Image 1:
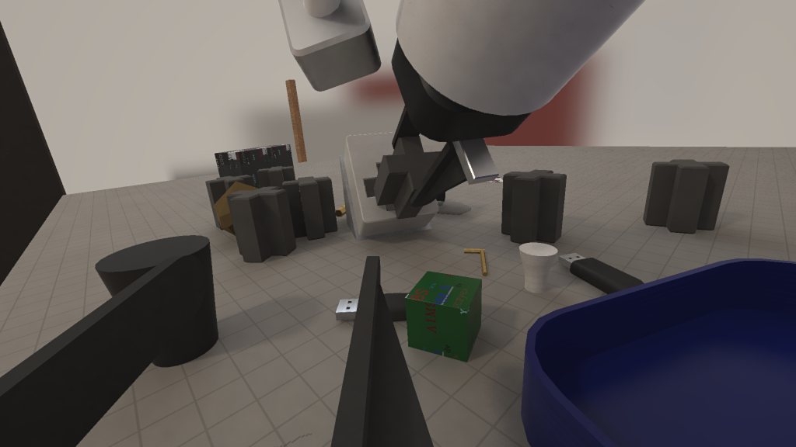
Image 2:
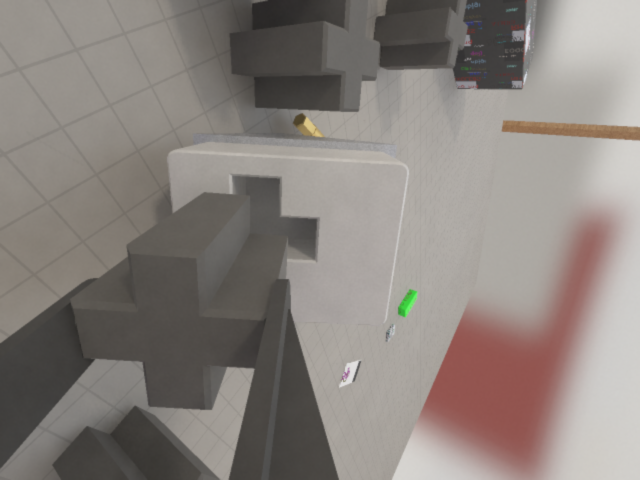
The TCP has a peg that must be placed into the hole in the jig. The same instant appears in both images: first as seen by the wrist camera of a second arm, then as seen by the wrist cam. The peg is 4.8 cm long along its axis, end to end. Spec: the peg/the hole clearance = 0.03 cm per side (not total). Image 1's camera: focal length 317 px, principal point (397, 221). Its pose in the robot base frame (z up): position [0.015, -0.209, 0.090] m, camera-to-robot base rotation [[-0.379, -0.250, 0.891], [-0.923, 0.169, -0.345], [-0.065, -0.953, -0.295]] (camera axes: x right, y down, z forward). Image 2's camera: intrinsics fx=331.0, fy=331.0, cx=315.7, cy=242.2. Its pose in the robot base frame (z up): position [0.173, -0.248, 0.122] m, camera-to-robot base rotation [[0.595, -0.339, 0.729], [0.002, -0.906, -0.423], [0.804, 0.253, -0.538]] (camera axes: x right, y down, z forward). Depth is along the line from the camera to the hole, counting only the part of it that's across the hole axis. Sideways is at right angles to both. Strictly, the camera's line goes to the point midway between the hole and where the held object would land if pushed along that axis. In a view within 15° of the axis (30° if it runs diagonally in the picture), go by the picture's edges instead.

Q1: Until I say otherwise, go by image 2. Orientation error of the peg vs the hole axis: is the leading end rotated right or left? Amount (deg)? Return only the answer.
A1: 0.0°
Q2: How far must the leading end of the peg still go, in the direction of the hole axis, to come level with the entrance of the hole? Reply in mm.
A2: 0.1 mm
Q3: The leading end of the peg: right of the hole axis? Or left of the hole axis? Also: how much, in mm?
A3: 5.7 mm left
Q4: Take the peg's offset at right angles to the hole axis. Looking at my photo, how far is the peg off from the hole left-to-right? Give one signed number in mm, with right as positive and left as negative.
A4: -5.7 mm
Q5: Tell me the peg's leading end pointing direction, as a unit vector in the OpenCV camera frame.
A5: [0.00, -0.36, 0.93]
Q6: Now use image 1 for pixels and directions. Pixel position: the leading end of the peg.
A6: (400, 194)
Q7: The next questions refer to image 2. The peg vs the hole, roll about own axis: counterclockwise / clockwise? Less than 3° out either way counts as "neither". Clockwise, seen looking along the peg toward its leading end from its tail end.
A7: neither
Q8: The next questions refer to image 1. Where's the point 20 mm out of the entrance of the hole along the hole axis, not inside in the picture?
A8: (396, 172)
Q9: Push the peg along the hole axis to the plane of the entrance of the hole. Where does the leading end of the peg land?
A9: (400, 194)
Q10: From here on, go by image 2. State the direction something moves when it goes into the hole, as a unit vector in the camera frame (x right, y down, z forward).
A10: [0.00, -0.36, 0.93]
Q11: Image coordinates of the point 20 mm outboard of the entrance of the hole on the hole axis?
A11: (244, 262)
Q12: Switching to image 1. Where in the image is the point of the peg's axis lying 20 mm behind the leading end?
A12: (406, 182)
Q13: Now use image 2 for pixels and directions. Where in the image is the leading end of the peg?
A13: (229, 250)
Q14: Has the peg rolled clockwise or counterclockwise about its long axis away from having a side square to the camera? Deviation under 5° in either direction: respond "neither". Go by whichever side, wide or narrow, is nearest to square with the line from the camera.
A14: counterclockwise
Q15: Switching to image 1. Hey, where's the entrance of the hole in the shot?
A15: (391, 185)
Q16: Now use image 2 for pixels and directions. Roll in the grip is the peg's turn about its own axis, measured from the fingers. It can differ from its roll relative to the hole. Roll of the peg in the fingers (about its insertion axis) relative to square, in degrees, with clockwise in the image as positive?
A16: 4.1°
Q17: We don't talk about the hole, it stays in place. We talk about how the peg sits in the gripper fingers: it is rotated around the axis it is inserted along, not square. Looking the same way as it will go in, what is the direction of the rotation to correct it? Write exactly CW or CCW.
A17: CCW
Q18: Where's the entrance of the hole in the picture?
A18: (256, 237)
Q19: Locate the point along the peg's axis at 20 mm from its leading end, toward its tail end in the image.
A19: (212, 277)
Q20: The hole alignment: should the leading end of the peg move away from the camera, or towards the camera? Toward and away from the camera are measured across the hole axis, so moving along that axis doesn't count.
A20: towards
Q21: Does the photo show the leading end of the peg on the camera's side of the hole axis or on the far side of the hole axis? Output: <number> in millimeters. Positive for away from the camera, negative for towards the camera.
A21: +8.9
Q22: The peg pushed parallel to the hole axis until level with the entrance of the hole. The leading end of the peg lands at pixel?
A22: (229, 250)
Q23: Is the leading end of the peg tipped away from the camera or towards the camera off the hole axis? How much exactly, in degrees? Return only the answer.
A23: 0.0°
